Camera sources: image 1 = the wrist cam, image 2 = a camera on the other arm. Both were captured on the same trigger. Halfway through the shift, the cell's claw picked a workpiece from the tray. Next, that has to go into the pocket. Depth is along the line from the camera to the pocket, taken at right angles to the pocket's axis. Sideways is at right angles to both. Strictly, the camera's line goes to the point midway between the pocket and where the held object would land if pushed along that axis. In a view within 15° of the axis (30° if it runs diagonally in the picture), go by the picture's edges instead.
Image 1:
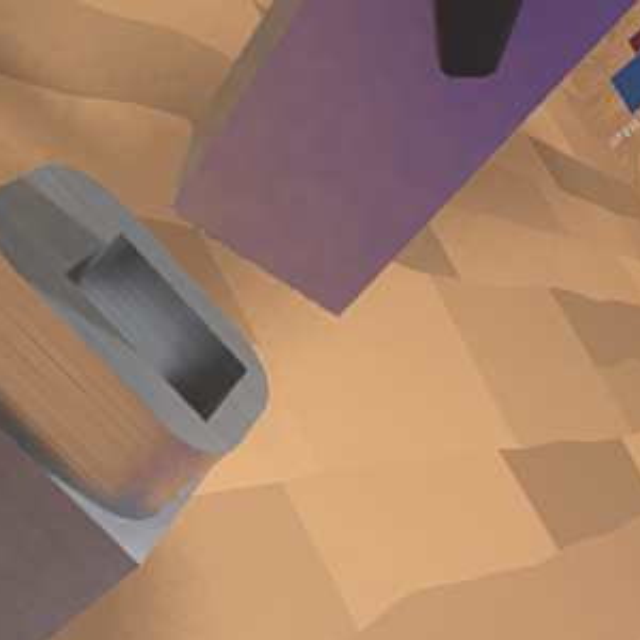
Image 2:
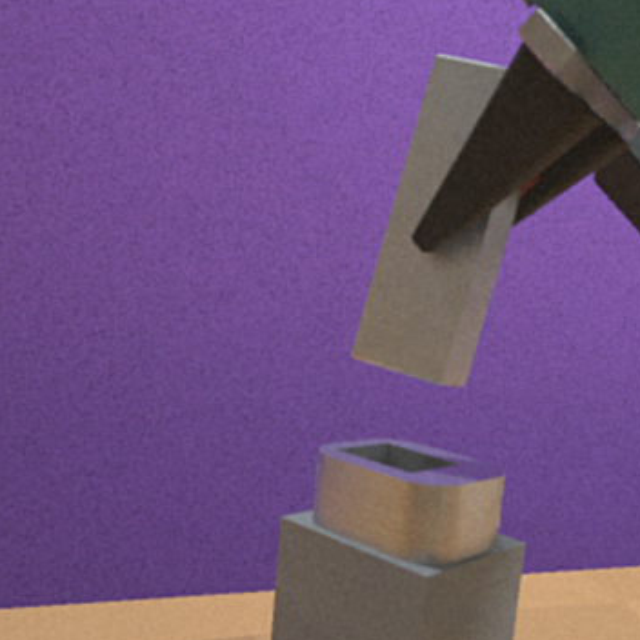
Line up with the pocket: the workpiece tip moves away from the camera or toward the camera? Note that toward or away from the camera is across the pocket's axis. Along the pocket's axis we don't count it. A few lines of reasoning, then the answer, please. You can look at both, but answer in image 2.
Image 2: leading end at [408, 373], pocket at [398, 456]
Image 1: leading end at [262, 227], pocket at [162, 325]
Let g be the gap along the axis, d the offset away from image 2's camera, and s the offset to the right in image 2
s ≈ 0.4 mm
In image 2 it looks 21.7 mm out along the axis: 0.97 g + 0.22 d = 21.7
In image 1 it looks 0.6 mm across the axis (right is positive): 0.67 d - 0.74 s = 0.6
Solving: g = 22.1 mm, d = 1.3 mm
Final answer: toward
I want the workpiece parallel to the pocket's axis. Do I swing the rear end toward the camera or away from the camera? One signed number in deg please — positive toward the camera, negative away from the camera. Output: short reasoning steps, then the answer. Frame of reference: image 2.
If it were straight, the workpiece would be seen about 83° from end-on
It's seen about 86° from end-on
Its rear end leans 86 - 83 = 3° away from the camera, so its leading end points toward the camera
Final answer: 3
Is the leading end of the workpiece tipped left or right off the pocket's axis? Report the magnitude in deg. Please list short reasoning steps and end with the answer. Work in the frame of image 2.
Leading end at [408, 373]
50 mm back along its center line: [462, 186]
If it were straight, that would be at [428, 176]
The difference has a component of 34.4 px right
At about 3.98 px/mm, that's 34.4 / 3.98 = 8.6 mm
Its rear end leans asin(8.6 / 50) = 10° that way, so its leading end points left
Final answer: left, 10 deg
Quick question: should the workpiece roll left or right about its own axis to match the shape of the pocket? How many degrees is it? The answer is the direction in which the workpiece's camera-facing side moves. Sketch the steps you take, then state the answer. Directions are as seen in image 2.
Across its leading end, its midline runs from [368, 360] to [450, 386]
Matched to the pocket, that would run from [377, 362] to [442, 384]
So it's rolled about 19° right
Final answer: left, 19 deg
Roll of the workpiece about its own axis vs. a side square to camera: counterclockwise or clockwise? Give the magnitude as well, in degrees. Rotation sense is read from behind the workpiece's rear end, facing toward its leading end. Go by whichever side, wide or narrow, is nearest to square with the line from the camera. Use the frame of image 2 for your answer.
clockwise, 23 deg
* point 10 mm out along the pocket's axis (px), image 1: [205, 280]
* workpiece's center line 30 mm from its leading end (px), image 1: [412, 34]
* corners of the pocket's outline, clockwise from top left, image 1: [64, 273], [121, 232], [248, 370], [206, 422]
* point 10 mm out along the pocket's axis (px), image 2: [402, 419]
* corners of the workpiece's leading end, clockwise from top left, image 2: [354, 358], [381, 362], [460, 387], [439, 385]
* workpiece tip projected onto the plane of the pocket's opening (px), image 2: [400, 455]
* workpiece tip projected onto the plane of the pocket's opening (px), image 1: [162, 331]
